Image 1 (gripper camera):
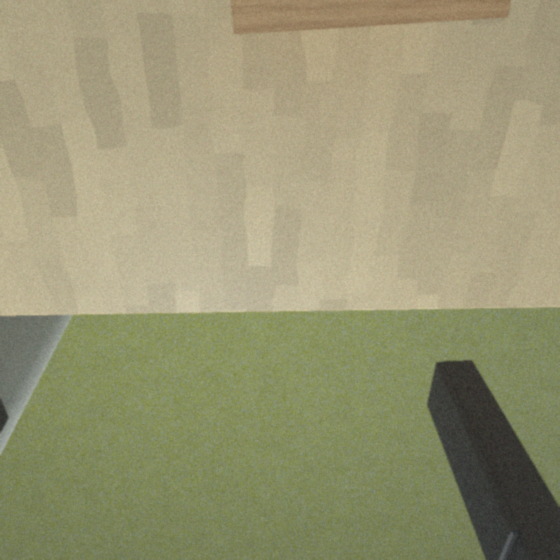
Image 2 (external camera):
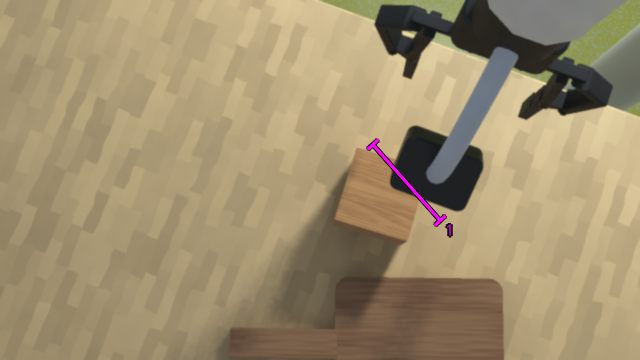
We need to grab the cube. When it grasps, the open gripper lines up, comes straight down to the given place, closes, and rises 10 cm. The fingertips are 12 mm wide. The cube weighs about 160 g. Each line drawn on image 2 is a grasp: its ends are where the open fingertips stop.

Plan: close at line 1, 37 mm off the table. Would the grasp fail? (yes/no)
yes

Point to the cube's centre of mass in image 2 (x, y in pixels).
(379, 198)
